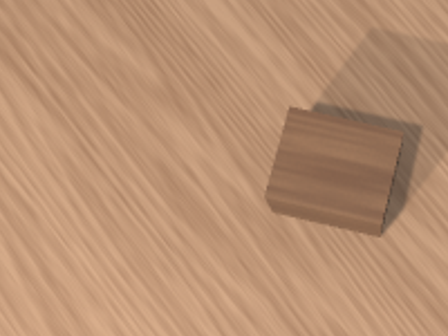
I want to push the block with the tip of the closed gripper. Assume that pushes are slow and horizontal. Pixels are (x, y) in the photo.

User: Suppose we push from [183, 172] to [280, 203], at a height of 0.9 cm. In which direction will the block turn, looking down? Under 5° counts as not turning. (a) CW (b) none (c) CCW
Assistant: c
